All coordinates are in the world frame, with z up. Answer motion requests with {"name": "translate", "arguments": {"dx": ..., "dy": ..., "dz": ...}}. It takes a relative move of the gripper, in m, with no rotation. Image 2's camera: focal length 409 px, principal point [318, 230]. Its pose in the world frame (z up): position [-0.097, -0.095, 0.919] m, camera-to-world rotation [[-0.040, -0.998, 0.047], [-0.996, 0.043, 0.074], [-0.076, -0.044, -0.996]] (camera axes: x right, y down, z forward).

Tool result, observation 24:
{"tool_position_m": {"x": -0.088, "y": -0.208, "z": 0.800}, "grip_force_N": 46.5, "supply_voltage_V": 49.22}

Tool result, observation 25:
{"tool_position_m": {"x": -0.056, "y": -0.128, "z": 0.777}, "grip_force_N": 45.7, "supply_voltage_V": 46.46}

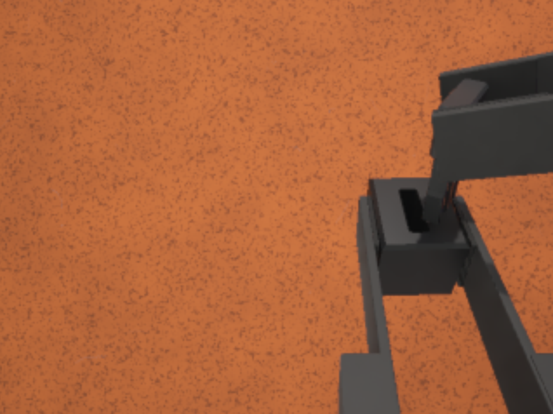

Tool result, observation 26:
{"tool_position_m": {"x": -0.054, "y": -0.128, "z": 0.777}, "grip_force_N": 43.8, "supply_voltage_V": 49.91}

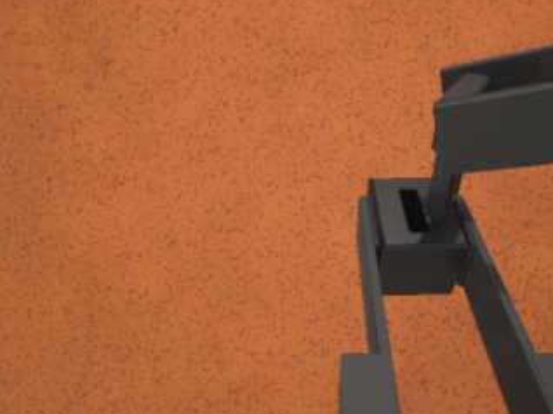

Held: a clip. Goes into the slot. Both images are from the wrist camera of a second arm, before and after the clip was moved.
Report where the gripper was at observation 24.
{"x": -0.088, "y": -0.208, "z": 0.800}
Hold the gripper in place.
{"name": "translate", "arguments": {"dx": 0.000, "dy": 0.000, "dz": 0.000}}
